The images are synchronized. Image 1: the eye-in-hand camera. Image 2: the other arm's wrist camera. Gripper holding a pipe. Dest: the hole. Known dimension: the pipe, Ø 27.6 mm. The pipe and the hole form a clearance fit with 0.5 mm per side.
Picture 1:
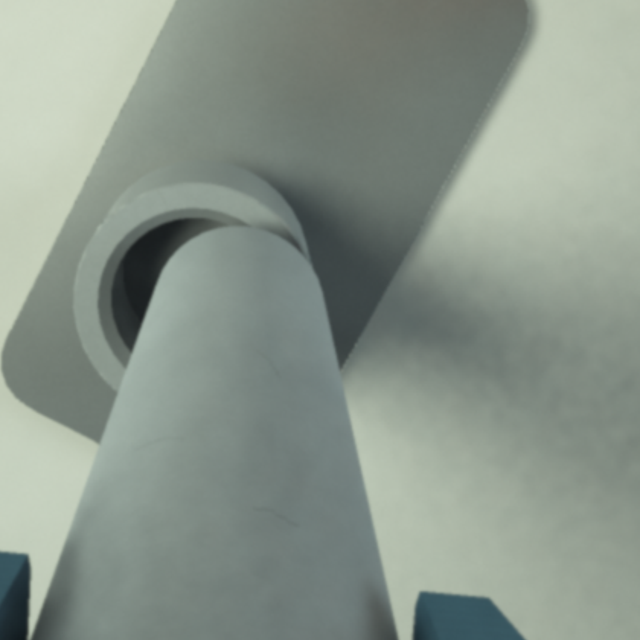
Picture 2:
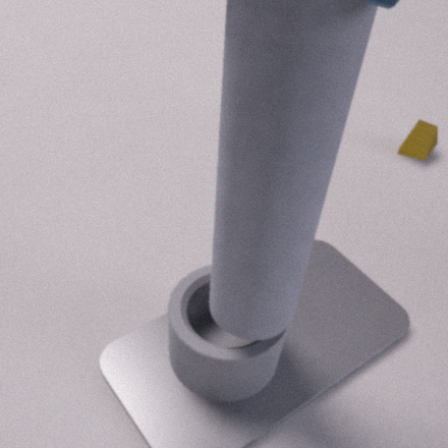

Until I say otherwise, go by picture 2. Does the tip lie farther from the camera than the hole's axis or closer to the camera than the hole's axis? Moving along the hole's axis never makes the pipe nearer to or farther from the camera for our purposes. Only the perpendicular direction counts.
closer
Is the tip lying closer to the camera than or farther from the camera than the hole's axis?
closer
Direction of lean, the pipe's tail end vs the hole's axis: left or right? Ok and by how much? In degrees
1° left
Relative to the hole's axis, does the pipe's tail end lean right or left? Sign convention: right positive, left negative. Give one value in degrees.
-1
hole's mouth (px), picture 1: (194, 304)
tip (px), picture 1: (238, 309)
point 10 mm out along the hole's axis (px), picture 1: (191, 321)
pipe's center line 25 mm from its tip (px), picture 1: (235, 361)
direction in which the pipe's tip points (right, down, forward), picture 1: [0.08, -0.11, 0.99]
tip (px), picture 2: (251, 304)
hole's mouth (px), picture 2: (229, 307)
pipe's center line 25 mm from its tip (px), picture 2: (260, 251)
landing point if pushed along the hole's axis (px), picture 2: (249, 314)
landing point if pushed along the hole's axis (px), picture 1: (238, 300)
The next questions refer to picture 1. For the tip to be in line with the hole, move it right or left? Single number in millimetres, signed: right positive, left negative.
-7
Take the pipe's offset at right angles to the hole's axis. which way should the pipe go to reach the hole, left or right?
left
